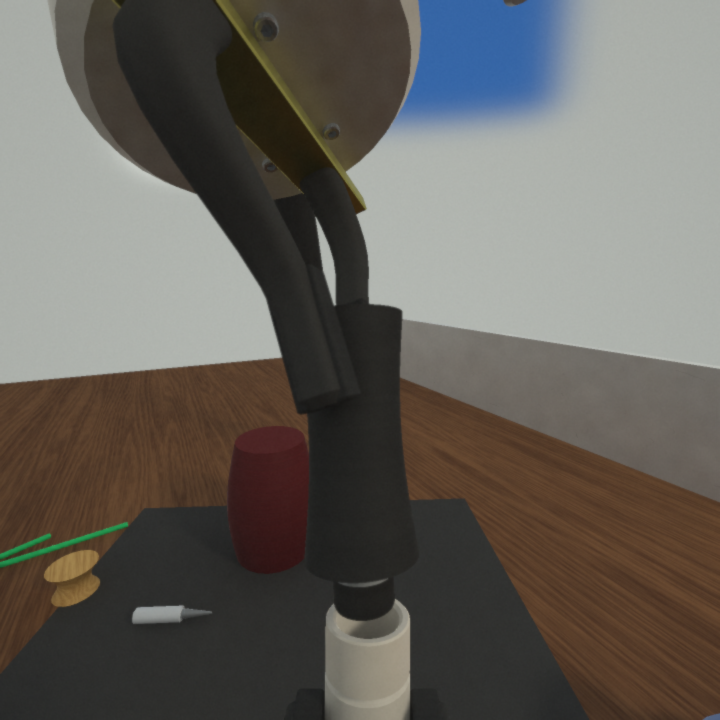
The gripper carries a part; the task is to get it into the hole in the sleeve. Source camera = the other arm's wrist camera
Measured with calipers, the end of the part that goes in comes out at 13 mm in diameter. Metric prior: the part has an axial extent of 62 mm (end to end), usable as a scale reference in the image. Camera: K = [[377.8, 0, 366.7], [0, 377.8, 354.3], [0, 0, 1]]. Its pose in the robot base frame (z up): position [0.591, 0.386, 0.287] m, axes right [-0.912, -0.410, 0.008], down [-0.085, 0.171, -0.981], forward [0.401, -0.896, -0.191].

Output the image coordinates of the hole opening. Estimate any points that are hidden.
[367, 614]

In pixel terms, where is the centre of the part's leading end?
[364, 603]

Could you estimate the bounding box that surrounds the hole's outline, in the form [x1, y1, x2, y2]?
[336, 596, 399, 636]

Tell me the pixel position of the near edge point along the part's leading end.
[364, 620]

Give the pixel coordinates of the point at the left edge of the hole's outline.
[336, 614]

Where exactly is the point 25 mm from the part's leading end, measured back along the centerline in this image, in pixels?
[357, 482]

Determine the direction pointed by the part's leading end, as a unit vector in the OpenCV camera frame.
[0.06, 0.99, -0.09]

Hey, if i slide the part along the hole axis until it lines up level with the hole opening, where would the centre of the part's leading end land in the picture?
[364, 639]

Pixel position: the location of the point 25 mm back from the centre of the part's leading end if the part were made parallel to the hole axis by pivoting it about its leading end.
[365, 483]

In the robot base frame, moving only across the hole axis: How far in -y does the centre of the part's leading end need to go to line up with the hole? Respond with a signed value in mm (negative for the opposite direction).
7.6

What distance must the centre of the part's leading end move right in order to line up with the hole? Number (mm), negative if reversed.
0.7

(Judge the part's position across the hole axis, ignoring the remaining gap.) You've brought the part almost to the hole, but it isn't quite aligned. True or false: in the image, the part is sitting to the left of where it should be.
True

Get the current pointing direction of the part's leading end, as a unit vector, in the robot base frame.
[-0.17, 0.22, -0.96]

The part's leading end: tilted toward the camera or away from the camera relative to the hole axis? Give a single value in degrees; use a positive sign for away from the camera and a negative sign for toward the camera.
-2

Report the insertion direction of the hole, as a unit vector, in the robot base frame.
[-0.10, 0.22, -0.97]

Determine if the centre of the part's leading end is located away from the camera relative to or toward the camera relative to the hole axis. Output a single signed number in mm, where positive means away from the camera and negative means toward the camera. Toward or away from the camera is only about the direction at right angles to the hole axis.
-8.2

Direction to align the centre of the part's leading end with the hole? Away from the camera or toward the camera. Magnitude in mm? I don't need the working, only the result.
8.2 mm away

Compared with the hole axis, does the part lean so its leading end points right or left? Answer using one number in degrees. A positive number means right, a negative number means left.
4

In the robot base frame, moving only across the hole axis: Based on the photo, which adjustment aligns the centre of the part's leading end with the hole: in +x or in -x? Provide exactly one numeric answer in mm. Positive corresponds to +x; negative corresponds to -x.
2.6

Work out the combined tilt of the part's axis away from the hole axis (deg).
4
